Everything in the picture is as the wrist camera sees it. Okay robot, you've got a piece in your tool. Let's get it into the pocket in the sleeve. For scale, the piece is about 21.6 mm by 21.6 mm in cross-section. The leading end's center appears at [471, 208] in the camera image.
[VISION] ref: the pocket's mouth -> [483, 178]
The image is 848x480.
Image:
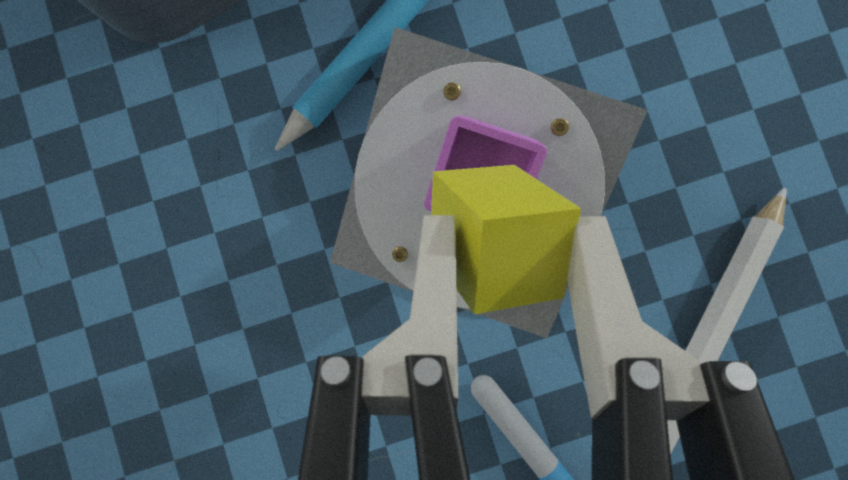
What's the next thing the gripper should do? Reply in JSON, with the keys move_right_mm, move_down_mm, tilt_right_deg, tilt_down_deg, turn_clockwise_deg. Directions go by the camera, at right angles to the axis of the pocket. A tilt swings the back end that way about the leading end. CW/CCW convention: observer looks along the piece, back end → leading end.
{"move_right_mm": 2.8, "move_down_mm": -5.9, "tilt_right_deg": -25, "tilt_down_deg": -12, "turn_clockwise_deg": 17}
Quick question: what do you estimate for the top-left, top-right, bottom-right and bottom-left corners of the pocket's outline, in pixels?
[458, 126], [537, 152], [507, 228], [433, 203]
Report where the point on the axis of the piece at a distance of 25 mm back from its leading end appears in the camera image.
[519, 255]
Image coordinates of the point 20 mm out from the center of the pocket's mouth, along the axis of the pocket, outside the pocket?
[483, 190]
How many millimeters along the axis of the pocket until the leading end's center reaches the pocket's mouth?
Hard to tell from nearly end-on: probably 10 to 24 mm. A look from the side would settle it.
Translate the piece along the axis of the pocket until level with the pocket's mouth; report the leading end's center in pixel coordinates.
[472, 199]
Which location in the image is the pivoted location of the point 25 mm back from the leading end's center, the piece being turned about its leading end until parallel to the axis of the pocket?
[467, 233]
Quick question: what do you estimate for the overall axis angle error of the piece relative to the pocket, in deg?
28°
